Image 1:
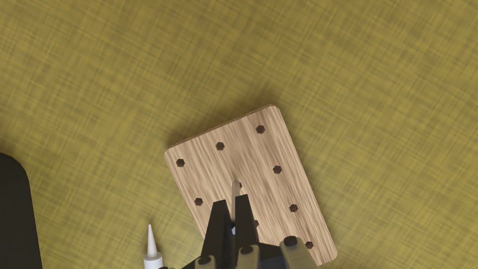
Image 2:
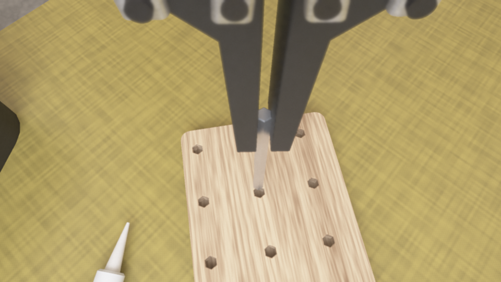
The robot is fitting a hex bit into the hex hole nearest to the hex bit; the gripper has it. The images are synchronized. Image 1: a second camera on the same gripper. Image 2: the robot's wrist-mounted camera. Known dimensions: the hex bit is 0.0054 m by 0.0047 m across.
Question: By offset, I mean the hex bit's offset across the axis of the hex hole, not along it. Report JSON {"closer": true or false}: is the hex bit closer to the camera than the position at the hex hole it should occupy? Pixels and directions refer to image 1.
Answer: {"closer": true}

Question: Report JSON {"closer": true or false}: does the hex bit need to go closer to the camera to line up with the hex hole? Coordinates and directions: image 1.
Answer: {"closer": false}

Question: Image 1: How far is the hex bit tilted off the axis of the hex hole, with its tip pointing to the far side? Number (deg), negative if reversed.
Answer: 0

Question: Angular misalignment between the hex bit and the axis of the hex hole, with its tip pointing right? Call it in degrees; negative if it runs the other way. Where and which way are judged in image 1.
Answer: 0
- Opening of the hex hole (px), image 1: (237, 185)
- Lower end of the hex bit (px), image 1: (235, 183)
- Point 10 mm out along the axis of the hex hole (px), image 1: (237, 190)
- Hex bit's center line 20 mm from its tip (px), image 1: (236, 194)
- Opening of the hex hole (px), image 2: (259, 191)
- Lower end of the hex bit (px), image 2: (258, 185)
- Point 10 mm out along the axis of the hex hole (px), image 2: (259, 185)
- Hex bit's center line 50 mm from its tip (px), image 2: (261, 141)
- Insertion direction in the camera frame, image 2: [-0.01, 0.43, 0.90]
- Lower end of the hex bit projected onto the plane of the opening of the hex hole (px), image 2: (257, 186)
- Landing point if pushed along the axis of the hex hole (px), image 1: (235, 182)
